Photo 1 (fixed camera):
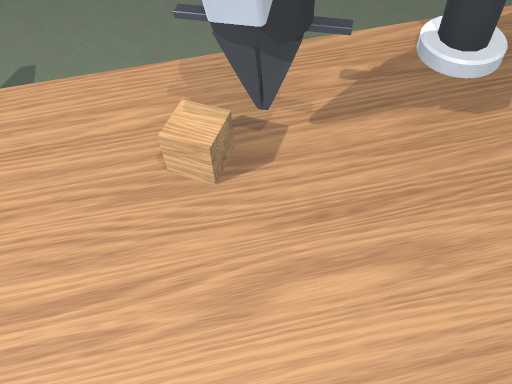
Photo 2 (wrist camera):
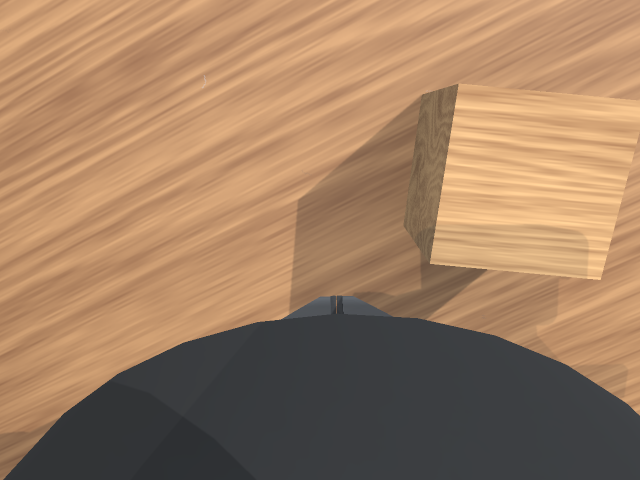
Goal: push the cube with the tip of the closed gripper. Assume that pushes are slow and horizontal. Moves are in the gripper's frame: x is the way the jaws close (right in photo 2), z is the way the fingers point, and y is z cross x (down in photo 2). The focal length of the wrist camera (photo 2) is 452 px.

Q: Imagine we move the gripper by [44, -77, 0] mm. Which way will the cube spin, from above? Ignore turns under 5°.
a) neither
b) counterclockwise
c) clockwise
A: c

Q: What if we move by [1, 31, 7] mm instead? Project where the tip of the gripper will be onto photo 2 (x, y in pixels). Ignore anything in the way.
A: [341, 387]

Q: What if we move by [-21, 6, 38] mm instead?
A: [280, 285]

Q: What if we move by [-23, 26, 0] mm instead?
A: [264, 389]

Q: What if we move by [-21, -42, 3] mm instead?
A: [256, 165]

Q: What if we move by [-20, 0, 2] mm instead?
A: [269, 307]

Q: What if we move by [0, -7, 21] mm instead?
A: [335, 263]

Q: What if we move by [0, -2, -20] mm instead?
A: [337, 331]
